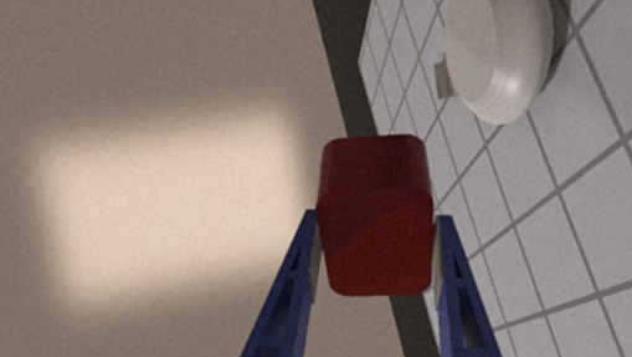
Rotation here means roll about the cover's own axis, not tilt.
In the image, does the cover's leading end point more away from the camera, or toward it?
away
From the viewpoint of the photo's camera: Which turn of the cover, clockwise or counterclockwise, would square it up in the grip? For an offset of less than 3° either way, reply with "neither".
clockwise
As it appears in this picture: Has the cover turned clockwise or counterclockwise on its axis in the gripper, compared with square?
counterclockwise
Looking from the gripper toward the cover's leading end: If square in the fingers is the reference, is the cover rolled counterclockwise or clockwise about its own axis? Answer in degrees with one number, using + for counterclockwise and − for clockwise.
5
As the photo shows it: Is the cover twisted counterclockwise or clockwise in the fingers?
counterclockwise
